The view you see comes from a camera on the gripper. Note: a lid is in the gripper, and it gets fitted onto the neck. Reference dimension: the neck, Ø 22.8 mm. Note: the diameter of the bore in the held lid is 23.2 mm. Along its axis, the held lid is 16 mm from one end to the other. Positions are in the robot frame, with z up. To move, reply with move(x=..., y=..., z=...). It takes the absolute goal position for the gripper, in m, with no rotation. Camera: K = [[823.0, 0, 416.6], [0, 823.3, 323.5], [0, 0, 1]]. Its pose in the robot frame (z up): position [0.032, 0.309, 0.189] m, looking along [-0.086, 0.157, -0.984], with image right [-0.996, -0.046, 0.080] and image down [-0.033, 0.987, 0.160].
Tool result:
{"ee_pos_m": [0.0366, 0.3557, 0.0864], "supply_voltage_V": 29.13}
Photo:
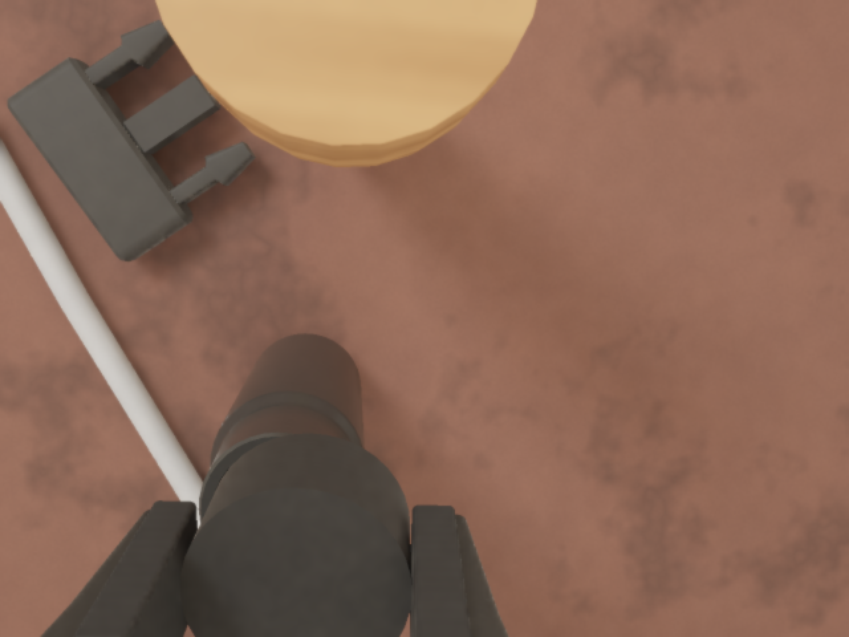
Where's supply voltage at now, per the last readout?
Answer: 29.13 V
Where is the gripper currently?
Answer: [0.0366, 0.3557, 0.0864]
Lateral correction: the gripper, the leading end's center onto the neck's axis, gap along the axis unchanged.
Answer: move(x=0.0415, y=0.3557, z=0.0864)
